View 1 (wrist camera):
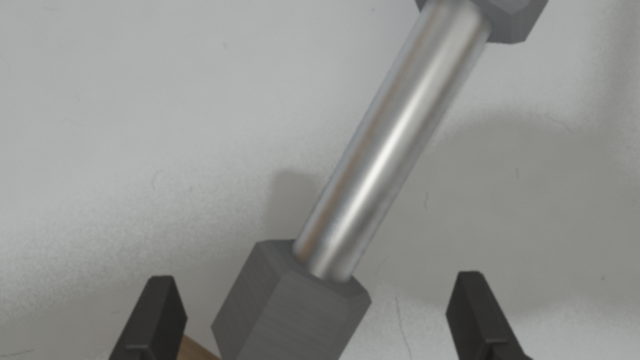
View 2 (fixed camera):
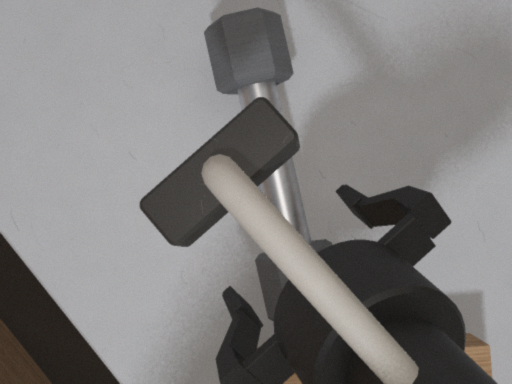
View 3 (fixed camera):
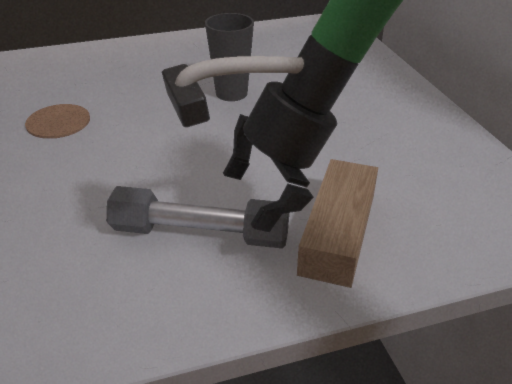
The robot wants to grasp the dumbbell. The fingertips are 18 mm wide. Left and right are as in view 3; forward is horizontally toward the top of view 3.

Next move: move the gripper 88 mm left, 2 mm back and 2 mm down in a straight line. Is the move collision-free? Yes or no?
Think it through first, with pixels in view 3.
Path of the gripper's tip: (245, 200) to (156, 203)
Height above the table: 49 mm to 48 mm
Nothing is in the way.
Answer: Yes
